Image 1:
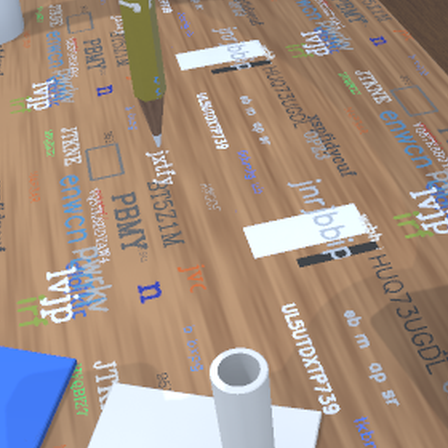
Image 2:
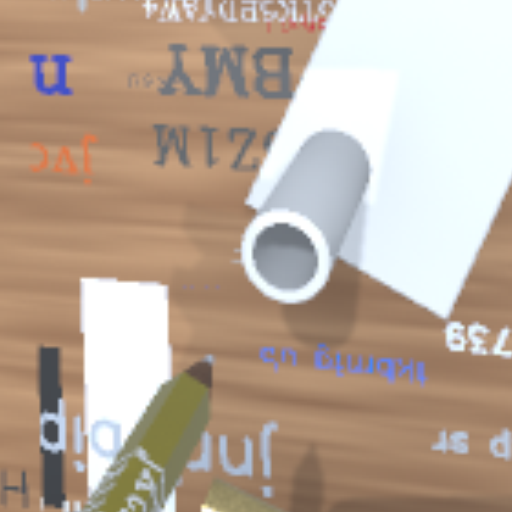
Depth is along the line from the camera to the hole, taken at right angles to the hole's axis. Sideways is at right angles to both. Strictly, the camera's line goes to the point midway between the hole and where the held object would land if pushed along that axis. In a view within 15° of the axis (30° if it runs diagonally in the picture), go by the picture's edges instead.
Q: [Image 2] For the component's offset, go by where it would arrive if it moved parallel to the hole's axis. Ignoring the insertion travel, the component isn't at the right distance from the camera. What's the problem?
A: It's too close to the camera.

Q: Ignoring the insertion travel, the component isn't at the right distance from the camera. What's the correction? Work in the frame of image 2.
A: Move it farther from the camera.
